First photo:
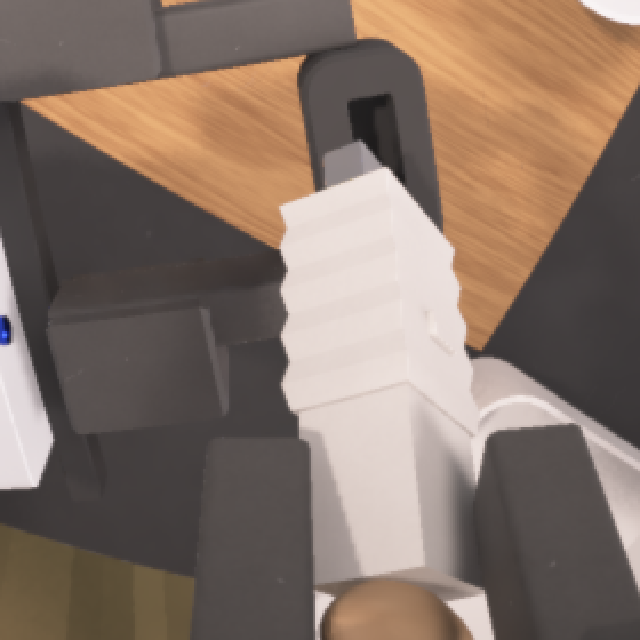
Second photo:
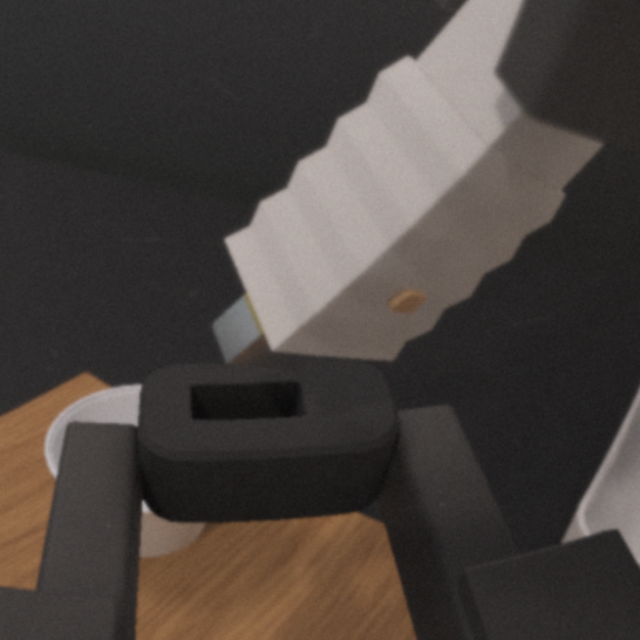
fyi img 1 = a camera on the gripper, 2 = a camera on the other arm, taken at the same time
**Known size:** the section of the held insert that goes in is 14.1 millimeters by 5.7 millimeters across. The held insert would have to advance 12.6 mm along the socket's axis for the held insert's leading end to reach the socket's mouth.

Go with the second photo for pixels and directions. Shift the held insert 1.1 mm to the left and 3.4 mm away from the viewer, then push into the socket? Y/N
No. Swing the held insert's tail end 37° to the left and 2° away from the viewer, pivoting on its leading end. Twist it 22° clockwise, as seen from its tail end. Then make that move, and guide it straight in.
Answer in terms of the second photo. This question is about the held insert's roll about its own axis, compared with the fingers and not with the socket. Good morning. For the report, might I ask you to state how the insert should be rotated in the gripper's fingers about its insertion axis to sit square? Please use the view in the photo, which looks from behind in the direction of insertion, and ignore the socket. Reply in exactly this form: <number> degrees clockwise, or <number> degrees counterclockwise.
30 degrees clockwise
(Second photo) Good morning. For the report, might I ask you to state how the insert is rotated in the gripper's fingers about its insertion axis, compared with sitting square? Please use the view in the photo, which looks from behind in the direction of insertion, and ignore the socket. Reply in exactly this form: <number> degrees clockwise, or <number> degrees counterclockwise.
30 degrees counterclockwise
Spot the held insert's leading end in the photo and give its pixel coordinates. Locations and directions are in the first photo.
(365,173)
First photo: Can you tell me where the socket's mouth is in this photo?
(377,145)
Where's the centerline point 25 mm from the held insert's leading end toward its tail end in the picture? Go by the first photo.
(379,328)
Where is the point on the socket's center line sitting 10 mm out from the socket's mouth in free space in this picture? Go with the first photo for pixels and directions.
(386,160)
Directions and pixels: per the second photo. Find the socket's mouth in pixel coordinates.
(247,400)
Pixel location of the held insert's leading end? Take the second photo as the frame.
(259,350)
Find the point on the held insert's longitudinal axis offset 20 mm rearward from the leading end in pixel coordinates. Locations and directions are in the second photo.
(374,248)
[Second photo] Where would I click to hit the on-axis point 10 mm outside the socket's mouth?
(251,347)
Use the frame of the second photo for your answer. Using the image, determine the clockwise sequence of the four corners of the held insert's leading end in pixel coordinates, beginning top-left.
(212,326), (287,337), (303,371), (226,364)
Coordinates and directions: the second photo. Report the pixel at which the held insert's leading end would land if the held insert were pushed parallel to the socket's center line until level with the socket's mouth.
(253,418)
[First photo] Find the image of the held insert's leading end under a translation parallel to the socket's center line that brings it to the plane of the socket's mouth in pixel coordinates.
(355,153)
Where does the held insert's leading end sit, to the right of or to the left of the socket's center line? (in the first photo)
left
